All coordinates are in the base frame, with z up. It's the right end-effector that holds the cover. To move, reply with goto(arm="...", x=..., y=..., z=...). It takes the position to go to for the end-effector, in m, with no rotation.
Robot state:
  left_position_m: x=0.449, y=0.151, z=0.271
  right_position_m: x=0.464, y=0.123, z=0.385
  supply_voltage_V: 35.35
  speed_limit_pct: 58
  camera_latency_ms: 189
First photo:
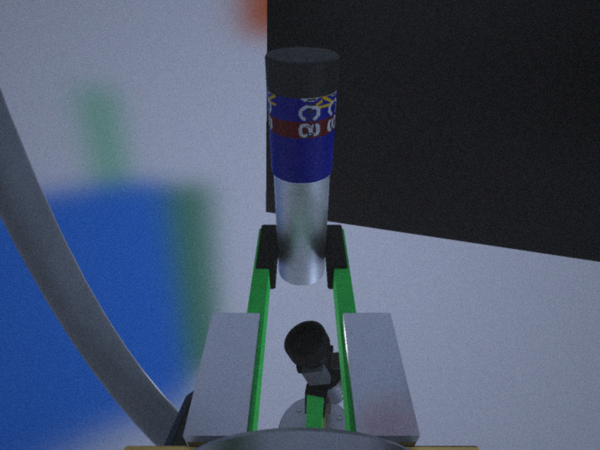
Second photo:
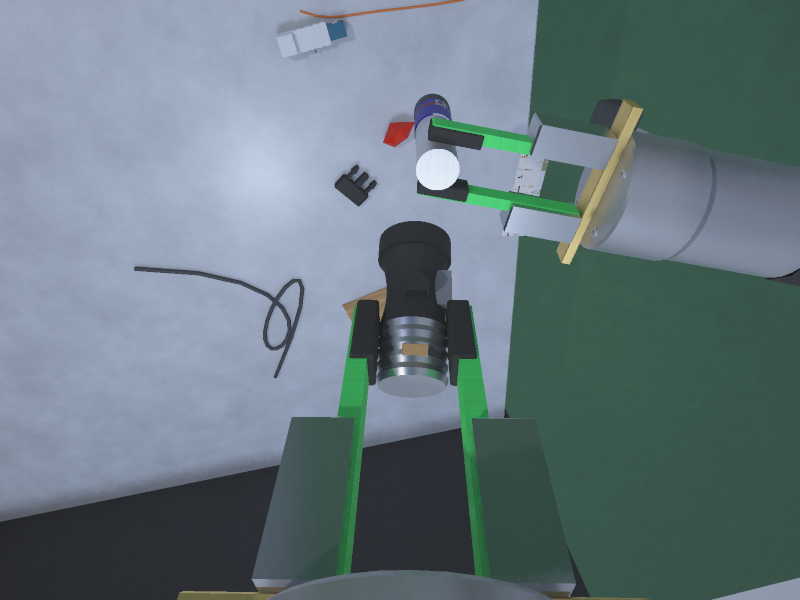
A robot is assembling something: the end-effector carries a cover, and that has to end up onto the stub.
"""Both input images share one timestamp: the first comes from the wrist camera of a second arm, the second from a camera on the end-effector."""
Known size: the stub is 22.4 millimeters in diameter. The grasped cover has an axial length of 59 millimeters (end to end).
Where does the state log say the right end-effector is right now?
x=0.464, y=0.123, z=0.385
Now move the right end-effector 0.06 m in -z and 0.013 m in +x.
goto(arm="right", x=0.477, y=0.123, z=0.325)
